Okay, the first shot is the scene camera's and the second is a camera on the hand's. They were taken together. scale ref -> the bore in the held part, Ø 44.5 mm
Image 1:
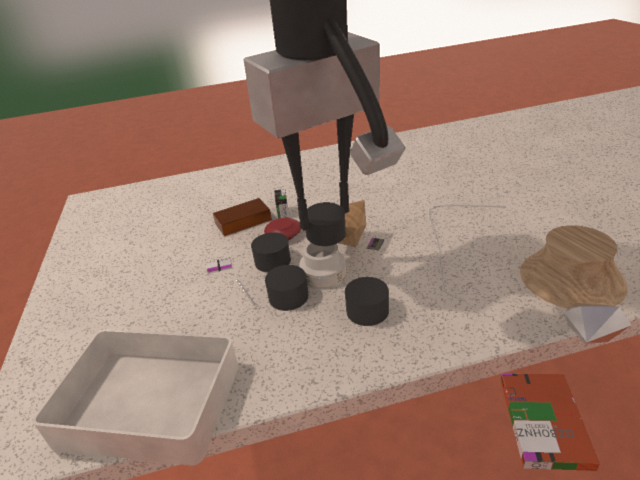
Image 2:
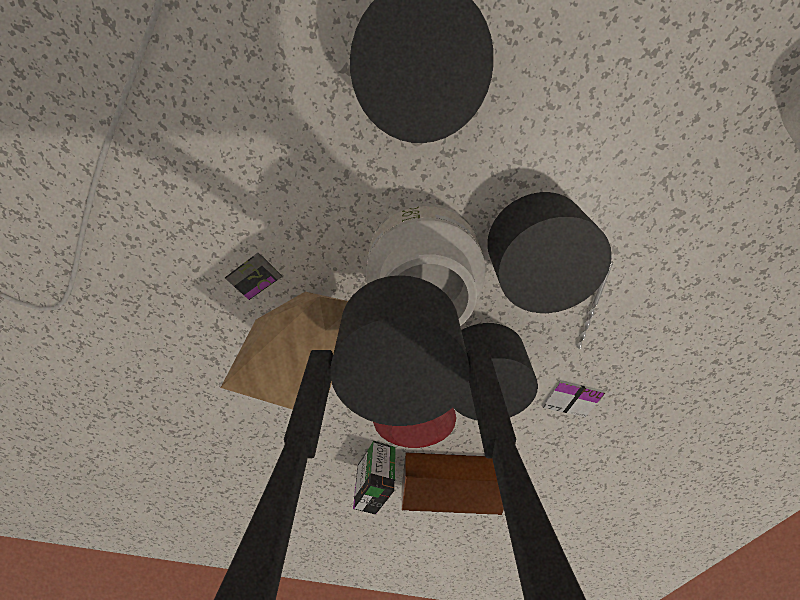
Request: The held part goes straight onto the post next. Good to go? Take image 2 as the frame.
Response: No. Tilt the held part's rear end 3.5 deg further from the camera, pivoting on its leading end. Move the held part 11.9 mm to the right and 4.2 mm nearer to the camera. Then slide it straight on.
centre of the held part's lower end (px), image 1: [325, 234]
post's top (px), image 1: [320, 248]
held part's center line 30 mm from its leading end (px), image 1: [324, 213]
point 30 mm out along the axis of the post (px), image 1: [318, 227]
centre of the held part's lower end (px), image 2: [400, 327]
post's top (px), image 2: [427, 299]
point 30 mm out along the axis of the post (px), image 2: [431, 344]
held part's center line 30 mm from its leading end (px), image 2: [400, 376]
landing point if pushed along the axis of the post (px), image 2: [400, 308]
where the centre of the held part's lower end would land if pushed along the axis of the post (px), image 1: [326, 243]
